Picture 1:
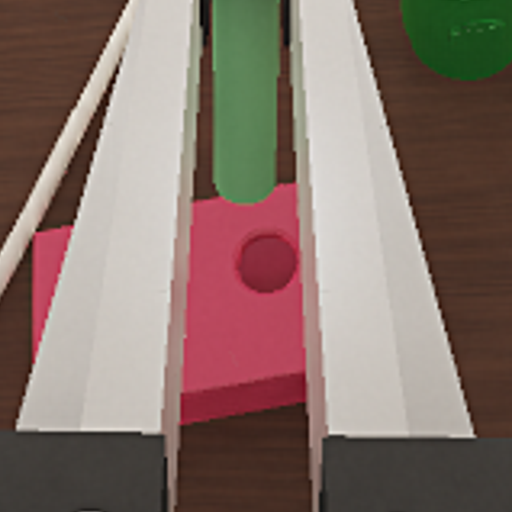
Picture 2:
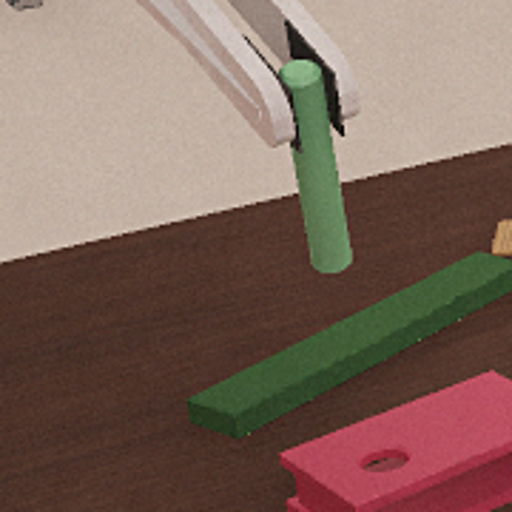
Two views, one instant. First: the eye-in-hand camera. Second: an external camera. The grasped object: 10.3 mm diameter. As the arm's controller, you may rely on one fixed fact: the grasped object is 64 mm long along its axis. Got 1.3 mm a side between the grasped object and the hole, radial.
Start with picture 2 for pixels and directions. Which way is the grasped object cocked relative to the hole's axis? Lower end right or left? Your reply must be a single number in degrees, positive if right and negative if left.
2

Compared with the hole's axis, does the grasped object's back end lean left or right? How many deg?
Left, 2 deg

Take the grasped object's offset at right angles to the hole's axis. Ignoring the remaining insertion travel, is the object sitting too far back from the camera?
Yes.

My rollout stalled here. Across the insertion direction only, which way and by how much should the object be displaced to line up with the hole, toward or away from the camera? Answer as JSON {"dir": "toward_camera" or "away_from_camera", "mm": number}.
{"dir": "toward_camera", "mm": 7.9}

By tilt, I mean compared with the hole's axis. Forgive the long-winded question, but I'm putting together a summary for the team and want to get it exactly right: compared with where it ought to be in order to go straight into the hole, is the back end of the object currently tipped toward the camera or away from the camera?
Toward

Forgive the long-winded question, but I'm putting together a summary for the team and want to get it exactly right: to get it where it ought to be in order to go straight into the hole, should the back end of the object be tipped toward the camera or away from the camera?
Away

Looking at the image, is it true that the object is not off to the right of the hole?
Yes

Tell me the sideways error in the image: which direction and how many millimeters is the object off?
Left, 7.2 mm

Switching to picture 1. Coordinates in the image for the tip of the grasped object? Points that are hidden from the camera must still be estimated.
(245, 187)

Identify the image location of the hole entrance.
(266, 260)

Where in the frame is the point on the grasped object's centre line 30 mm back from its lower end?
(245, 49)

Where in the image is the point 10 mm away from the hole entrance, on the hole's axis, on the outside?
(259, 241)

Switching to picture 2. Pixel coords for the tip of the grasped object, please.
(332, 263)

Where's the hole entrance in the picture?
(384, 458)

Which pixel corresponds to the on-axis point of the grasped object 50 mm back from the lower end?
(306, 115)

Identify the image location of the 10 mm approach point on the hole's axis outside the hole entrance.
(380, 425)

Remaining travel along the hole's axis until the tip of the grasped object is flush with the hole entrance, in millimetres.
54.8 mm

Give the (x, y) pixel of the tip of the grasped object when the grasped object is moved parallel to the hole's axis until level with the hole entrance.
(355, 448)

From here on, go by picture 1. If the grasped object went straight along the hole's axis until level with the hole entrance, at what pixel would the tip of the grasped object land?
(286, 307)
